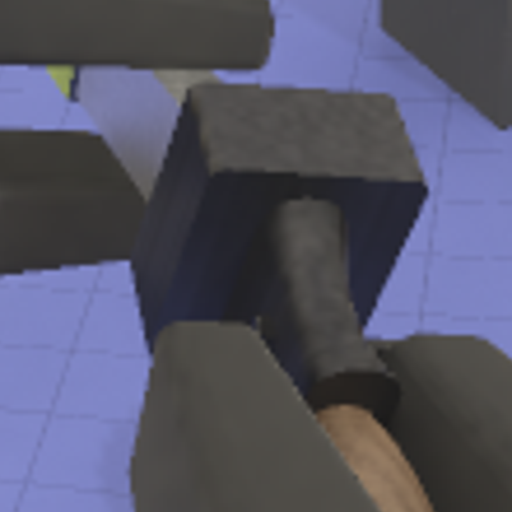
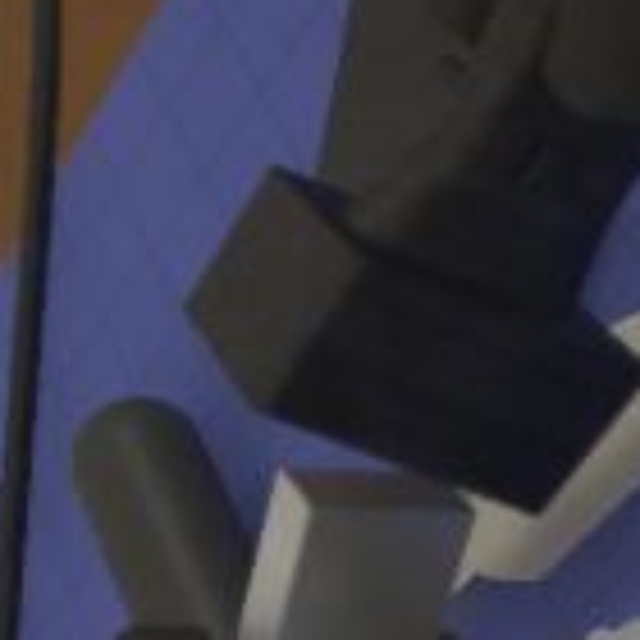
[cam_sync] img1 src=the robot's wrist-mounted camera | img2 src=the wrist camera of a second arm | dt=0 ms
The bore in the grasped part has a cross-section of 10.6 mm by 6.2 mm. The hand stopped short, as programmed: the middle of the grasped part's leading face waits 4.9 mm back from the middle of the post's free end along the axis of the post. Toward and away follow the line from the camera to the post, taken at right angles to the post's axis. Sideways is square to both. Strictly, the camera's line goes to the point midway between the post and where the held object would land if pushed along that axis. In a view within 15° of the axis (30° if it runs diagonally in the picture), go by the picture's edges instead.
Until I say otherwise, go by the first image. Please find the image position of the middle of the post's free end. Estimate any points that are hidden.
(219, 187)
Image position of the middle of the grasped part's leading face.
(255, 183)
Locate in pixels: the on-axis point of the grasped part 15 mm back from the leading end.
(295, 324)
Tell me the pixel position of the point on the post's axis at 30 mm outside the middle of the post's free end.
(356, 360)
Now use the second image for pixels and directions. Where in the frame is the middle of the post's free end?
(376, 489)
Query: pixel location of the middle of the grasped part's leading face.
(352, 409)
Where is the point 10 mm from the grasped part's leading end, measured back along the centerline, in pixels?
(456, 262)
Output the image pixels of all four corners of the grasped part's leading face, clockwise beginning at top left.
(175, 304), (442, 407), (545, 523), (248, 411)
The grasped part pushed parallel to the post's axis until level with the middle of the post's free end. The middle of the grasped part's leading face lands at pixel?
(333, 482)
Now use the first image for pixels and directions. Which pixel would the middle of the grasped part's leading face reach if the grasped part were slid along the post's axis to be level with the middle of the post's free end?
(236, 160)
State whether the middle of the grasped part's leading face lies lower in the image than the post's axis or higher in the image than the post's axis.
higher
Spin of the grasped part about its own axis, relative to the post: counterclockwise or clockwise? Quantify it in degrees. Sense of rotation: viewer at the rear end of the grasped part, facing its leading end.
0 degrees
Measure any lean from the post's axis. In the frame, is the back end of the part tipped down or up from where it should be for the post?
down
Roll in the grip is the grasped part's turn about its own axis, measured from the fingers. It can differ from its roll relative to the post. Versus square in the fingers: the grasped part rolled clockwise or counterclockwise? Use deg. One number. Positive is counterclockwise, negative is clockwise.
0
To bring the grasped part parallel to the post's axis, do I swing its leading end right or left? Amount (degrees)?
3 degrees left
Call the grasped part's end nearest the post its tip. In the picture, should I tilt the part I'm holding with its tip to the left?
Yes
